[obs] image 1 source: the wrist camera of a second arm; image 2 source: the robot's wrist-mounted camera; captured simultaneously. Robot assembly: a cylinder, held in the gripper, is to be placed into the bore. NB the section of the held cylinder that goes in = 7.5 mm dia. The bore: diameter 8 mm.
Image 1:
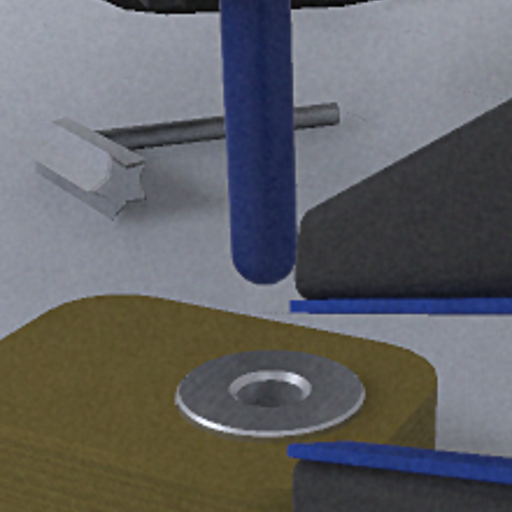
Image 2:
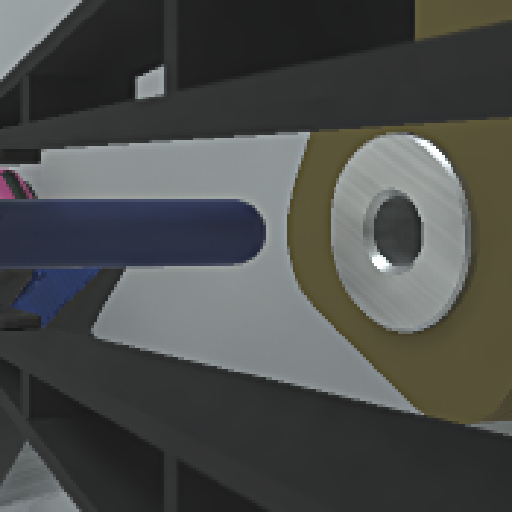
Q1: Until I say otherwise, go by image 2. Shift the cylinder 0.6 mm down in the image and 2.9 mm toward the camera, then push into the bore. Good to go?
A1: Yes. It's already straight, so go ahead.
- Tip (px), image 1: (265, 282)
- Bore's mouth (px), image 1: (270, 388)
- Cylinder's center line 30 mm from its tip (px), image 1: (255, 16)
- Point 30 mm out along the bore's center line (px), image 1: (267, 144)
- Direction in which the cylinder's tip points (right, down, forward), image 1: [0.05, 0.92, 0.39]
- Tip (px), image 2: (260, 231)
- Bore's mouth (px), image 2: (391, 232)
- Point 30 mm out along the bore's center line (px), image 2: (148, 241)
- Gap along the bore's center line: 14.7 mm
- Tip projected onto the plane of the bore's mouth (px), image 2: (373, 227)
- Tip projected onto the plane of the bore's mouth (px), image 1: (267, 399)
